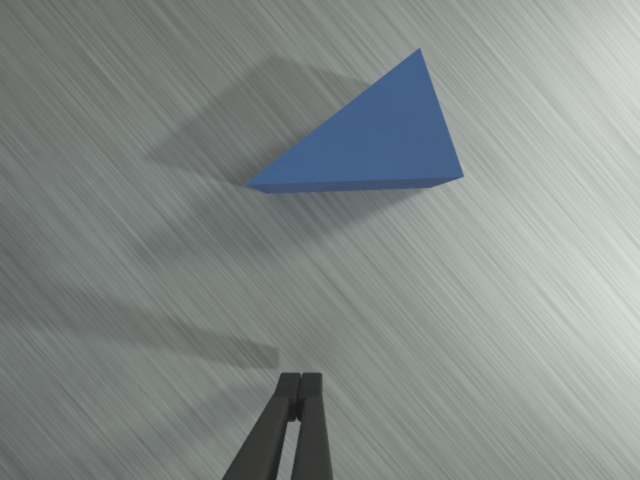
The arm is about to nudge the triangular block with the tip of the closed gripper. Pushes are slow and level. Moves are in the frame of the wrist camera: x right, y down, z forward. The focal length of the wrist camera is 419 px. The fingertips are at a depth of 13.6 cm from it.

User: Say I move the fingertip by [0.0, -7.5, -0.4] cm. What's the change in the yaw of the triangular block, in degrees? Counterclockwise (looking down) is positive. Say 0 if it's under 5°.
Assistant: -31

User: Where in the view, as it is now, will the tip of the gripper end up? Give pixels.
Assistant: [301, 150]

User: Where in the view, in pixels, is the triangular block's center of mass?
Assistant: [369, 149]
